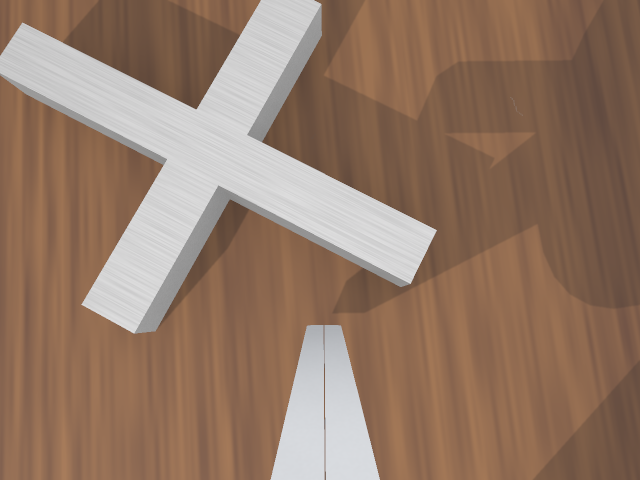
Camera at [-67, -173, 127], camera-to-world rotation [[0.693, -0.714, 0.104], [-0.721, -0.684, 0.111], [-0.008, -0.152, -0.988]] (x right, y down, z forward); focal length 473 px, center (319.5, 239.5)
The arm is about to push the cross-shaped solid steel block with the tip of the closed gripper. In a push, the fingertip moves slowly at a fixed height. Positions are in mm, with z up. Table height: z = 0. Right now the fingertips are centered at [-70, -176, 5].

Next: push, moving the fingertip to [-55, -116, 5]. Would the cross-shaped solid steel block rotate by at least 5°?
No.

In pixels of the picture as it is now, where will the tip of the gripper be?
[203, 133]

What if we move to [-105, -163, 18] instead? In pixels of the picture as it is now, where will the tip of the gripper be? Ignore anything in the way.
[171, 407]

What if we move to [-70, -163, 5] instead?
[286, 295]
